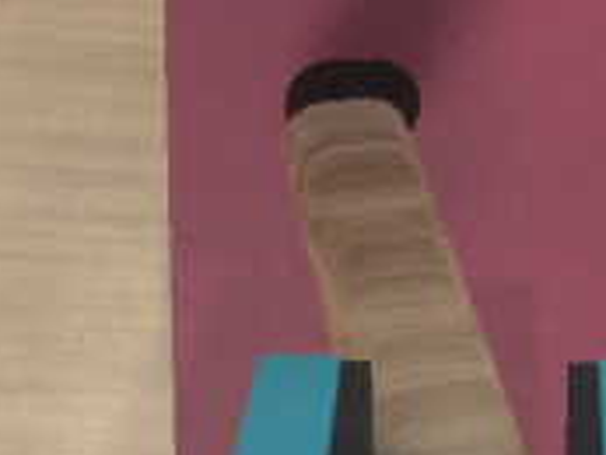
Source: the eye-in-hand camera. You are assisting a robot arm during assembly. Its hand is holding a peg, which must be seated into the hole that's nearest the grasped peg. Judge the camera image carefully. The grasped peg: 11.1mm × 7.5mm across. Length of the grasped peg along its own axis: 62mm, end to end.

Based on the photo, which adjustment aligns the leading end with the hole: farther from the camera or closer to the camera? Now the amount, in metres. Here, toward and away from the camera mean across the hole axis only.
Closer, 0.0025 m
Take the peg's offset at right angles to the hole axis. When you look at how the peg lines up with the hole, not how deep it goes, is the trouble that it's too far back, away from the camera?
Yes
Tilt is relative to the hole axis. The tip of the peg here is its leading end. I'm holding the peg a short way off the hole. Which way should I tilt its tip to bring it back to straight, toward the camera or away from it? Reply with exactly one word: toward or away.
away
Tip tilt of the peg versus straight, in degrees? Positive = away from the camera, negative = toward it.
-5°
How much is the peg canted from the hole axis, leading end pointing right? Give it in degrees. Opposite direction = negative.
-9
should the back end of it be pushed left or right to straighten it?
left
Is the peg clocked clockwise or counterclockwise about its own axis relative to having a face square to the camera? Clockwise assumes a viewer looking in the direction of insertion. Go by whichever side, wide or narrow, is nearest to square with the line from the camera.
Clockwise
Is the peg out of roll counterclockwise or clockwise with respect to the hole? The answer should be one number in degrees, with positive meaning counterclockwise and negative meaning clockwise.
1
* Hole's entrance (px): x=352, y=104
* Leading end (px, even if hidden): x=343, y=134
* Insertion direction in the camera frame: [-0.09, -0.24, 0.97]
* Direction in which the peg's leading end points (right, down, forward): [-0.24, -0.32, 0.92]
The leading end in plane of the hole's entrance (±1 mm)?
Yes
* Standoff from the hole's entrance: 0.0010 m
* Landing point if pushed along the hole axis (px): x=343, y=130
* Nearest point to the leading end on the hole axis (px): x=352, y=108
